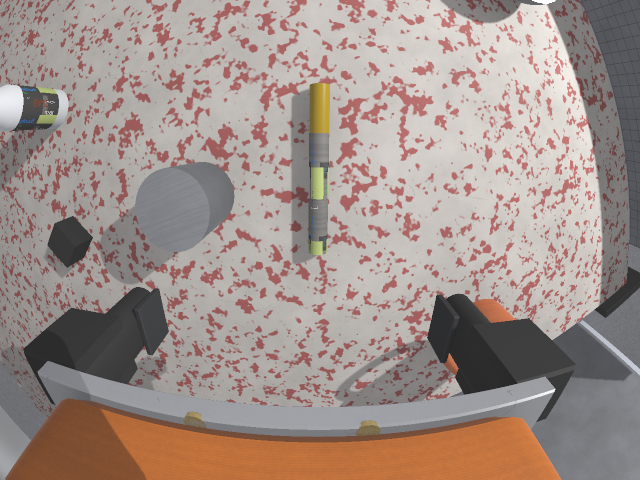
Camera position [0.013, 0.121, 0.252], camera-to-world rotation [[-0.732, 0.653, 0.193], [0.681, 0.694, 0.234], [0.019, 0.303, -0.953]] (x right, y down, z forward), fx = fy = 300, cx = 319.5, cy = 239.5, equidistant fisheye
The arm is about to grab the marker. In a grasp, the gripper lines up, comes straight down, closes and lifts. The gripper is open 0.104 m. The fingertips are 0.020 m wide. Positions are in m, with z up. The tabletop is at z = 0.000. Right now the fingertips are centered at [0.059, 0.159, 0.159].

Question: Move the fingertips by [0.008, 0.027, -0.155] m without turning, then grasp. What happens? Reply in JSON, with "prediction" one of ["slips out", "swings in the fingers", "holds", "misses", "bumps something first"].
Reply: {"prediction": "holds"}
